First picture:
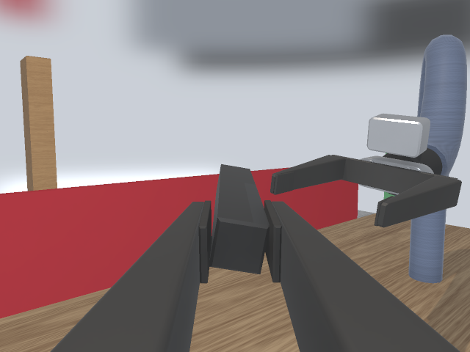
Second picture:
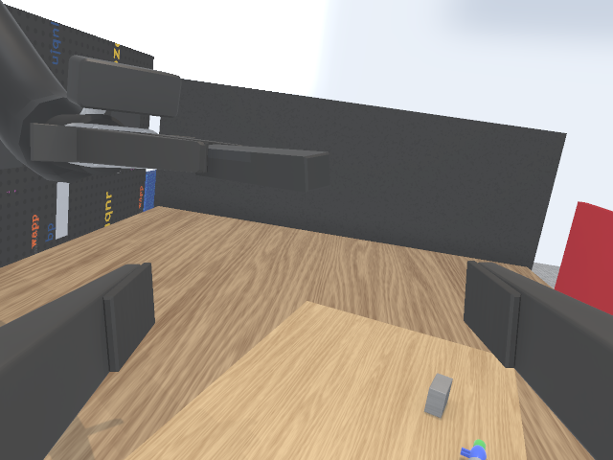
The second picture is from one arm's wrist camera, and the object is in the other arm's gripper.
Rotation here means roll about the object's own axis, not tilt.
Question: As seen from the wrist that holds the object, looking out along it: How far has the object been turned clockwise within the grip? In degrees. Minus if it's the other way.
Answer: 10
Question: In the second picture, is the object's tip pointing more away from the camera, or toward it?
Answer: Toward
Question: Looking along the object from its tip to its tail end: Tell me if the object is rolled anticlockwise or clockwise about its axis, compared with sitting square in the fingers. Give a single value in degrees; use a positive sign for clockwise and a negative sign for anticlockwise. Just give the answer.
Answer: -10
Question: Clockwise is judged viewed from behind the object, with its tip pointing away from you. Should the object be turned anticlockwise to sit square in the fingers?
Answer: Yes
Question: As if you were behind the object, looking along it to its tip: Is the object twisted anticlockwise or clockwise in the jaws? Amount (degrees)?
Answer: Clockwise, 10 degrees
